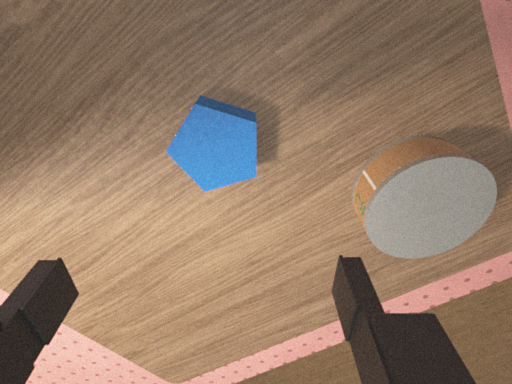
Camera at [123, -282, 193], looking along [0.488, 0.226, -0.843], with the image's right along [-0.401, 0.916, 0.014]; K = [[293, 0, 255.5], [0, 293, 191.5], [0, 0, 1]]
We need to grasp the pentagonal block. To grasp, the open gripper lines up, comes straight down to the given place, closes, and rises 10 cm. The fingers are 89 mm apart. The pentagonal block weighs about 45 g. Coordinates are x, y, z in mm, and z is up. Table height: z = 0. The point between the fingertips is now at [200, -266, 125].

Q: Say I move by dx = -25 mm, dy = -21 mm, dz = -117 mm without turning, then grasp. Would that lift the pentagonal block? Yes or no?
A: No
